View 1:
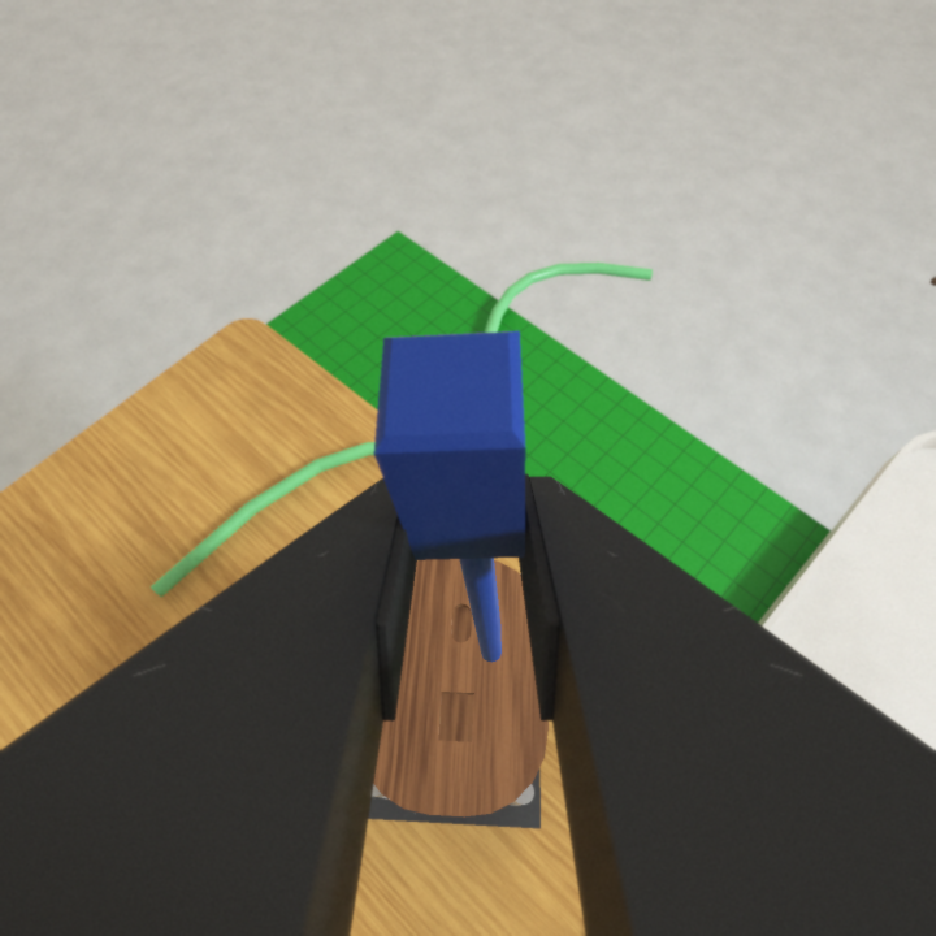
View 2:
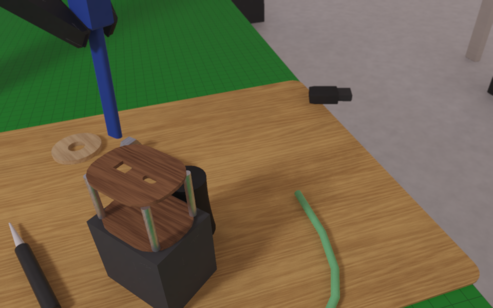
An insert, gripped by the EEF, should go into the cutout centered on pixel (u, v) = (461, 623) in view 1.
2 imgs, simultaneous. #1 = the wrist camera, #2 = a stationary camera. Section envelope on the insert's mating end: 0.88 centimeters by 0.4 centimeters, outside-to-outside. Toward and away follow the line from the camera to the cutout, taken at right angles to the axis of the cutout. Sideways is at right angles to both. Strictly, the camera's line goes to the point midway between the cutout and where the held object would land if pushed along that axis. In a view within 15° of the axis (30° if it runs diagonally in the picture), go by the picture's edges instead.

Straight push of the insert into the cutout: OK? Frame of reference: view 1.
Not yet. Tilt the insert's back end 4° right, pivoting on its bottom. Twist it 3° clockwise, as seen from its back end. Shift the insert 6.2 mm left and 11.2 mm up in the image. Then slide it straight in.
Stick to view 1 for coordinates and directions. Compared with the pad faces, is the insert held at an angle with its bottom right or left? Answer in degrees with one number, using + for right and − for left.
4
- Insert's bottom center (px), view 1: (491, 639)
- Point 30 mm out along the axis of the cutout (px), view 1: (460, 584)
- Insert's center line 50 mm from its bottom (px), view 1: (474, 537)
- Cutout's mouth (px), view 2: (149, 179)
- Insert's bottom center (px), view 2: (115, 135)
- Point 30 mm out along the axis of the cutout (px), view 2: (139, 135)
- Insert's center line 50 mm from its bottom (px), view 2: (97, 41)
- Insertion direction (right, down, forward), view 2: [0.04, 0.80, 0.60]
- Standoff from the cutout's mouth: 30.3 mm
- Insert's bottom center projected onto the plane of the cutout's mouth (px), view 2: (127, 179)
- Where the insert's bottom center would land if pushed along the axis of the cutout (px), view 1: (487, 669)
